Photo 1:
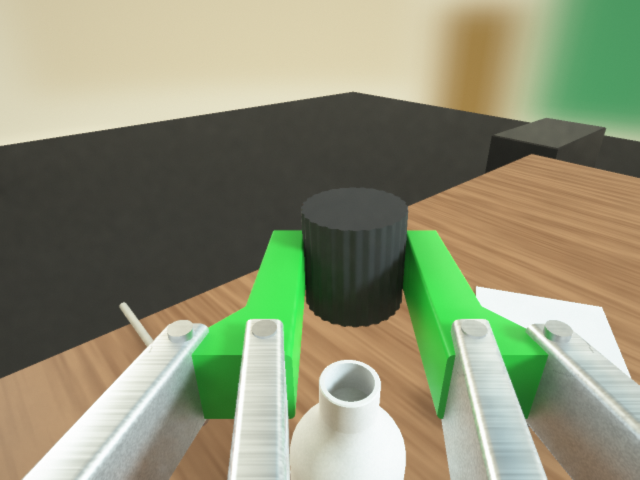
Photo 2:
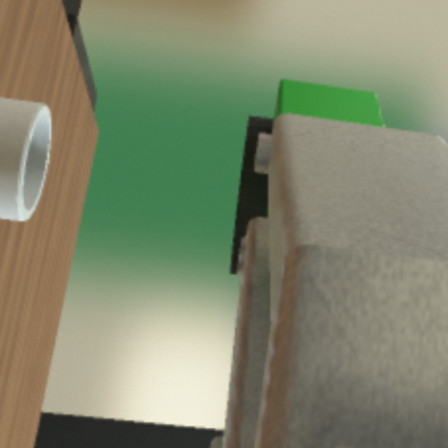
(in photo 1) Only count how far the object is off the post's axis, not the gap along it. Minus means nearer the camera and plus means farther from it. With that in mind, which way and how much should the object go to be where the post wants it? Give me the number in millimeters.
+1.5 mm
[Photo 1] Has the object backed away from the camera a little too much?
No
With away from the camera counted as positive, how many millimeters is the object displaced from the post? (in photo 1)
-1.5 mm
